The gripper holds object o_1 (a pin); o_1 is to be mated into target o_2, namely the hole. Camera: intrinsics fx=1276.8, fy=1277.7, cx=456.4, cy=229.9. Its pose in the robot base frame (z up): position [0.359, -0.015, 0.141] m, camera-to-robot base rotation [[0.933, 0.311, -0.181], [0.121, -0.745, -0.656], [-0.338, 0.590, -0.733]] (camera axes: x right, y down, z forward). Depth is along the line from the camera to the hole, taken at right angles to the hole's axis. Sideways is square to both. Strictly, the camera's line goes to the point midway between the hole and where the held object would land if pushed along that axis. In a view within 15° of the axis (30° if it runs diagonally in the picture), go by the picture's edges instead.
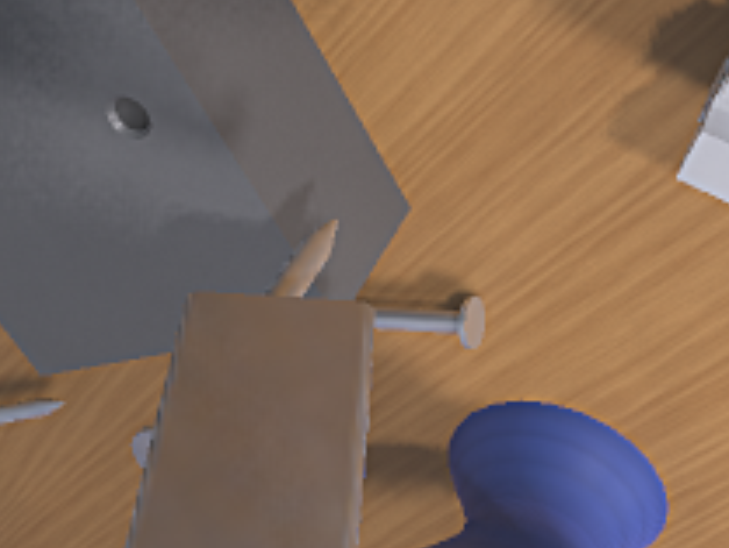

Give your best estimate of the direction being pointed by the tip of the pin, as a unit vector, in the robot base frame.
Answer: [0.00, 0.01, -1.00]
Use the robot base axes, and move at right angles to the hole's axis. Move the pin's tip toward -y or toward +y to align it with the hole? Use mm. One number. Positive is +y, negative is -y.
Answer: 0.4
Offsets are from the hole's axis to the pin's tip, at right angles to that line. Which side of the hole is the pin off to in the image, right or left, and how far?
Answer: Right, 27.4 mm
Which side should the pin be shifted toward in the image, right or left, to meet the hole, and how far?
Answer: Left, 27.4 mm
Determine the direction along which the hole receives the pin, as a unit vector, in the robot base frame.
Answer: [0.00, 0.00, -1.00]
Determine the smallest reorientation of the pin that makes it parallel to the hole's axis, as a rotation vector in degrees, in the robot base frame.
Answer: [0, 0, 0]
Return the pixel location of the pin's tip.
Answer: (335, 219)
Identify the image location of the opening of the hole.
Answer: (128, 117)
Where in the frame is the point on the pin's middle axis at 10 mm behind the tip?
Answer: (300, 271)
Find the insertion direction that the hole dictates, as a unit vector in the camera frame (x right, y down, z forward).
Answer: [0.34, -0.59, 0.73]
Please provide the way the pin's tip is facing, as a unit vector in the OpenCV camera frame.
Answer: [0.34, -0.60, 0.73]
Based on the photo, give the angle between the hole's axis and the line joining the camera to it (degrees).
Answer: 47.6°
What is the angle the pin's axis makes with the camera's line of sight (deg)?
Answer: 45.8°
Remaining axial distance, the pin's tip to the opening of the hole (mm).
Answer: 5.3 mm
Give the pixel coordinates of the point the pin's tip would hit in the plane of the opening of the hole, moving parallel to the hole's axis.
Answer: (353, 194)
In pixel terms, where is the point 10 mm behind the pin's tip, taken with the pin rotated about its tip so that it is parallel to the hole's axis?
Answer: (300, 270)
